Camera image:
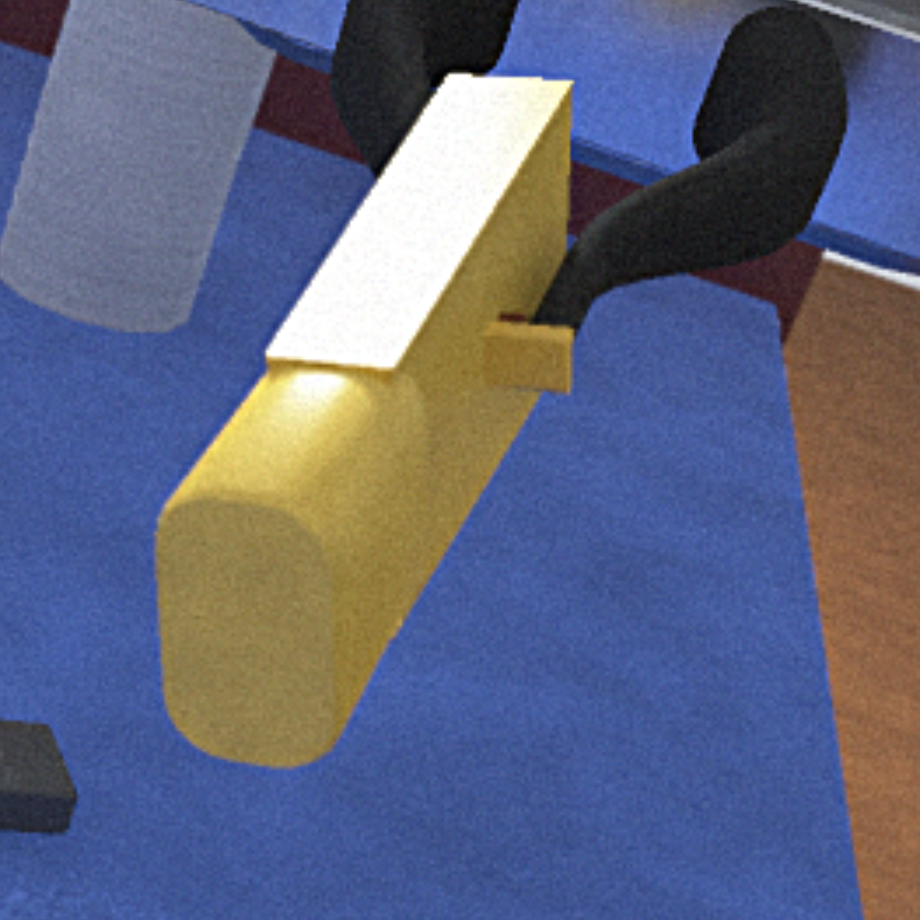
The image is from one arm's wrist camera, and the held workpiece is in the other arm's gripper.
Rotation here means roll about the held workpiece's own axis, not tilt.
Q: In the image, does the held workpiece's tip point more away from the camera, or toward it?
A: toward
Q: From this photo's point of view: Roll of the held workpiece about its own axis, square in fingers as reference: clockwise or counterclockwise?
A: counterclockwise
